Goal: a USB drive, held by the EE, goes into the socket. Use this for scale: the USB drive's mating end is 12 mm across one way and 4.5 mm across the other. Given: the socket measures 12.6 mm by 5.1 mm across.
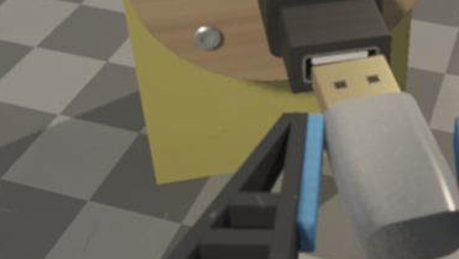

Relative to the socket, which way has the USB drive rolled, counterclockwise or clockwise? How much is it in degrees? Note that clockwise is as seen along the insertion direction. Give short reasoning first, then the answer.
Across its leading end, its midline runs from (311, 77) to (382, 64)
Matched to the socket, that would run from (311, 76) to (382, 65)
So it's rolled about 1° counterclockwise
Answer: 1 degree counterclockwise
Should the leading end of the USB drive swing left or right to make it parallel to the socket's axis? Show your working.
Leading end at (347, 70)
30 mm back along its center line: (405, 209)
If it were straight, that would be at (398, 210)
The difference has a component of 6.6 px right
At about 7.56 px/mm, that's 6.6 / 7.56 = 0.9 mm
Its tail end leans asin(0.9 / 30) = 2° that way, so its leading end points left
Answer: Right
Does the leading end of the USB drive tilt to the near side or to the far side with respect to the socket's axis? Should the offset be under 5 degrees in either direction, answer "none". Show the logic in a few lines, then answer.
If it were straight, the USB drive would be seen about 41° from end-on
It's seen about 41° from end-on
Its tail end leans 41 - 41 = 0°
Answer: none
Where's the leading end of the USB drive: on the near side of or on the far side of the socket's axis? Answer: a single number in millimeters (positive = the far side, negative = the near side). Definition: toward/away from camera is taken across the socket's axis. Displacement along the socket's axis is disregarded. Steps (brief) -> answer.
Leading end at (347, 70), socket at (341, 64)
Gap along the axis ≈ 5.8 mm
Pushed straight in, it lands at (340, 50)
Its miss has a component of 14.1 px to the near side
Scale that way ≈ 4.52 px/mm
Offset = 14.1 / 4.52 = 3.1 mm
Answer: -3.1
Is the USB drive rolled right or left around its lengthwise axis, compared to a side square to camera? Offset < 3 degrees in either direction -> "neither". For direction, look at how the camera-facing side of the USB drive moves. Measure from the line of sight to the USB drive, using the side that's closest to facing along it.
Right
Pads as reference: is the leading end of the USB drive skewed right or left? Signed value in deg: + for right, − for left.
-17
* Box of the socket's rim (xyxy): [304, 48, 377, 81]
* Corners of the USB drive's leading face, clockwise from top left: (311, 66), (383, 54), (382, 75), (312, 87)
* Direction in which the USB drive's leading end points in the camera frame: [-0.27, -0.55, 0.79]
